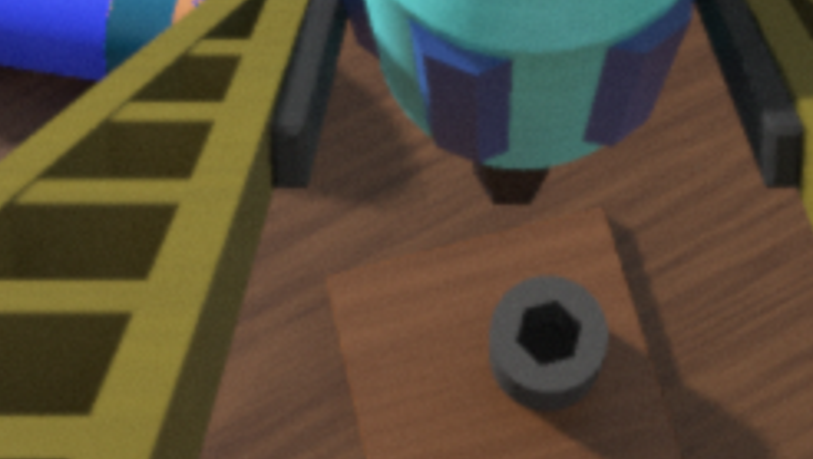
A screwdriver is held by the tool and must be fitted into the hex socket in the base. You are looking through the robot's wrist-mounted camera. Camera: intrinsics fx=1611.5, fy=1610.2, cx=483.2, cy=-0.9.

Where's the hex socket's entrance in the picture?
(548, 332)

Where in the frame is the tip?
(511, 172)

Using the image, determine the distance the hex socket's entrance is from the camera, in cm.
24.2 cm

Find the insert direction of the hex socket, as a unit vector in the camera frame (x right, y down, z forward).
[0.00, 0.45, 0.89]

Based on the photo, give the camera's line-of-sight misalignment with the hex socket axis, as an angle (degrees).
15 deg

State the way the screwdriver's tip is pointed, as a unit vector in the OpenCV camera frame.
[0.00, 0.29, 0.96]

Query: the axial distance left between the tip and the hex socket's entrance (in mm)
38 mm

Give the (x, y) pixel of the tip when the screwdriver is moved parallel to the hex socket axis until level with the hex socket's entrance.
(506, 262)

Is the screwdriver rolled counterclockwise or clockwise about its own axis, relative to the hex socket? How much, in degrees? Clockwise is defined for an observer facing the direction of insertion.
Clockwise, 15 deg

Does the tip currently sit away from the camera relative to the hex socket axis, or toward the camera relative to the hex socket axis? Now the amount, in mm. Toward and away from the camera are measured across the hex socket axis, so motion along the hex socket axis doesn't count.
Away, 10 mm

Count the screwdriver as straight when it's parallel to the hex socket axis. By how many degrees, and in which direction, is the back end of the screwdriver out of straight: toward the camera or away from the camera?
10°, toward the camera

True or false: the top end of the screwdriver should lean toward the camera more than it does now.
False
